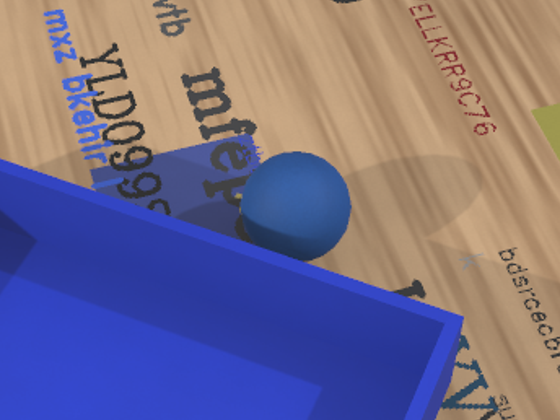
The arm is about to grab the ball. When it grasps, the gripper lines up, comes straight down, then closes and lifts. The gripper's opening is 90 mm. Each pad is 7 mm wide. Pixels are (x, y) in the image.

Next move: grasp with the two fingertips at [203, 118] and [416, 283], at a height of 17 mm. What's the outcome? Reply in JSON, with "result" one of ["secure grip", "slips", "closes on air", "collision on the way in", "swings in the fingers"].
{"result": "secure grip"}
